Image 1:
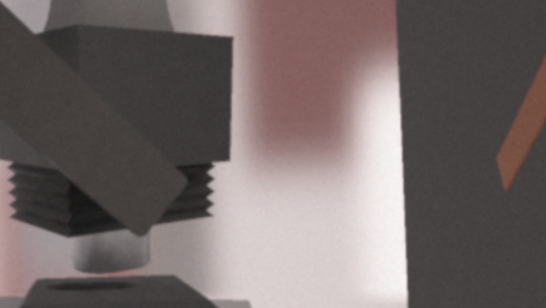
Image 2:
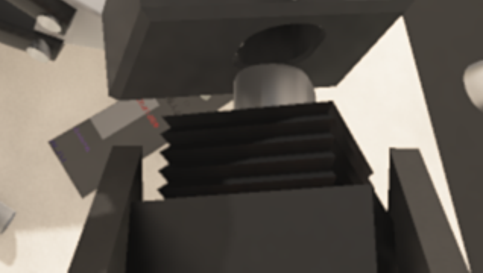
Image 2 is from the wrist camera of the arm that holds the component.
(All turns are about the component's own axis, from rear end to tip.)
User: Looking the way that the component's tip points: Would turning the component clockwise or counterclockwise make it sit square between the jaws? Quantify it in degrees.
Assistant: Clockwise, 16°
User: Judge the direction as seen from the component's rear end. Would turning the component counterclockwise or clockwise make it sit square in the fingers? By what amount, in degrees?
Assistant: Clockwise, 16°
